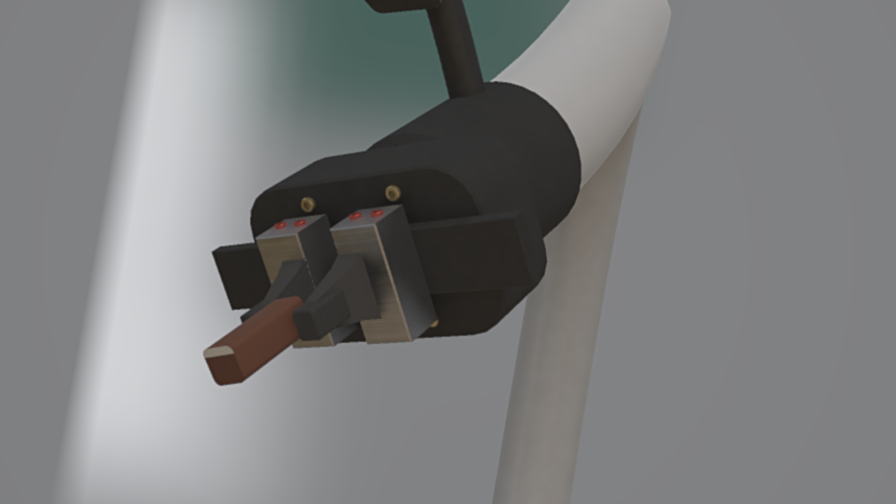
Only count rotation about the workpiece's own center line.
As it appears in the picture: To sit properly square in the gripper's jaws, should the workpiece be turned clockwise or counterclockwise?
clockwise
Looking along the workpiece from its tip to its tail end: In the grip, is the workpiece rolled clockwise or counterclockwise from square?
counterclockwise
